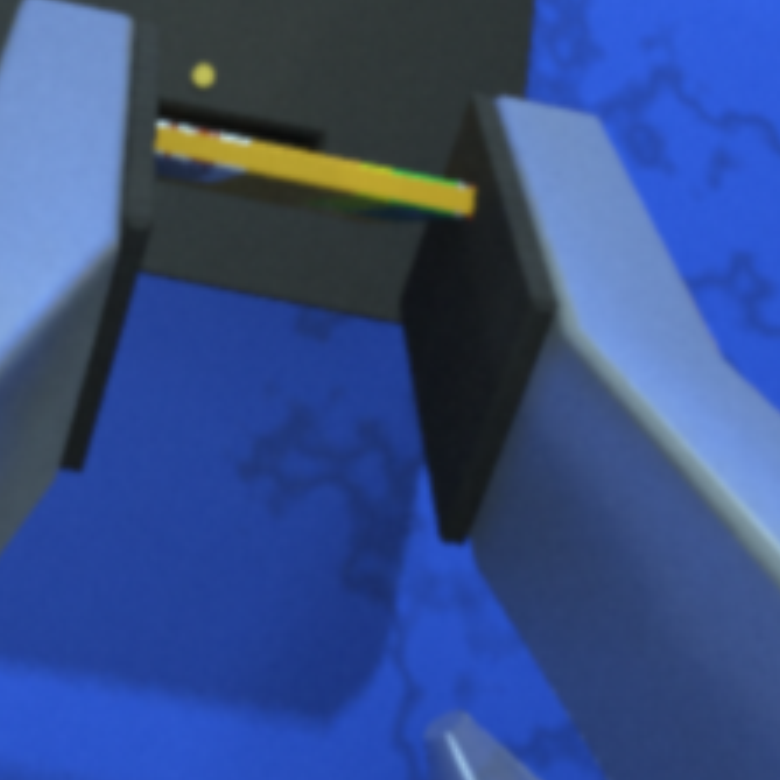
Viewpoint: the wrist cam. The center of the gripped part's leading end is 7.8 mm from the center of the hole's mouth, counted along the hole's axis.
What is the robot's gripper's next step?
Move the gripped part 3.7 mm to the left and 5.7 mm toward the top of the picture. Then guide it straight in.
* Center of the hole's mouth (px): (194, 125)
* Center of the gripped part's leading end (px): (244, 186)
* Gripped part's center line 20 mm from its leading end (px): (282, 176)
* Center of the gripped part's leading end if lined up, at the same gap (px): (204, 119)
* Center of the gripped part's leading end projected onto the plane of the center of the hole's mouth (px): (232, 189)
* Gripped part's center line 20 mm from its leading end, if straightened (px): (282, 176)
